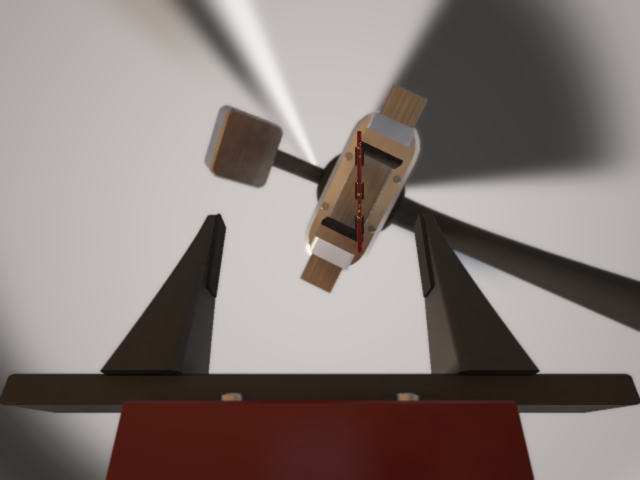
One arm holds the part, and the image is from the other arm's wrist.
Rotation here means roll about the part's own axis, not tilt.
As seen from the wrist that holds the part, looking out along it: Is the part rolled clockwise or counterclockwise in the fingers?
Clockwise
